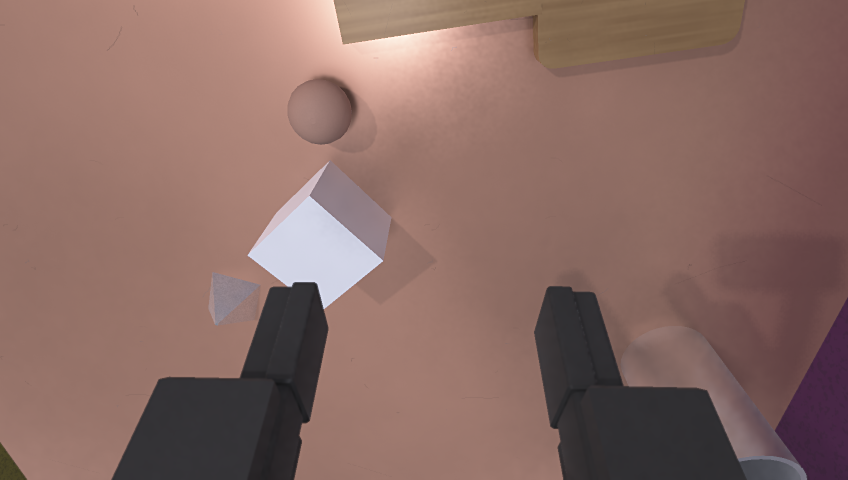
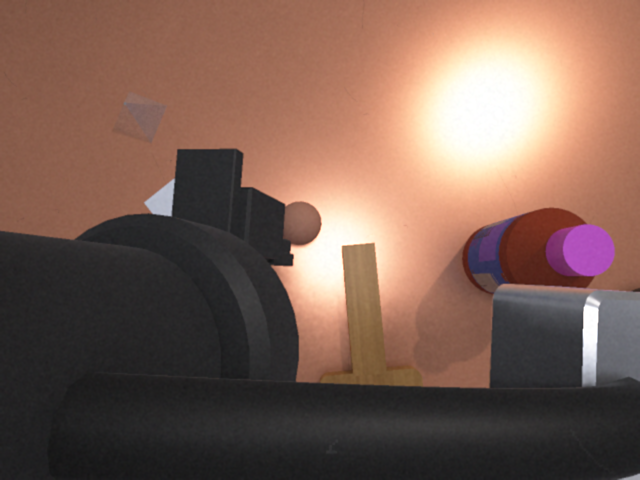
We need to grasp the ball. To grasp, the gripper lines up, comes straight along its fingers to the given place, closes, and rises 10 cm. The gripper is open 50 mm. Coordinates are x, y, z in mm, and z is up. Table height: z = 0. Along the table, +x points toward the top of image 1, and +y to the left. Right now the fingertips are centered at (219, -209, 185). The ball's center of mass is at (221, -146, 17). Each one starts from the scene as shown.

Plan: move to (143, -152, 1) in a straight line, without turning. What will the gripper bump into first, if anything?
The cube

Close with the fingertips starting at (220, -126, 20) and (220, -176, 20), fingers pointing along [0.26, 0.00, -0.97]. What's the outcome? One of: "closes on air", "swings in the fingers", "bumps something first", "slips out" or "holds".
holds

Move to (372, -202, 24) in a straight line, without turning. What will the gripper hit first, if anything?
The bottle
